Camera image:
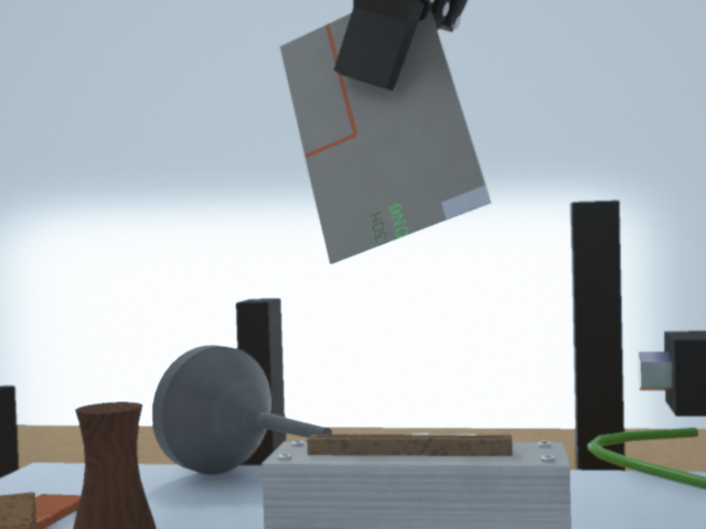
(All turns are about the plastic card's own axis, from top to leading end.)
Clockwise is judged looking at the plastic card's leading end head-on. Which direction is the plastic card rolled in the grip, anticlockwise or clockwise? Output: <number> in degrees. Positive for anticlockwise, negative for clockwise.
-2.2
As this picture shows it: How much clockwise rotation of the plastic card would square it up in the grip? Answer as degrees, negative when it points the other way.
-2.2
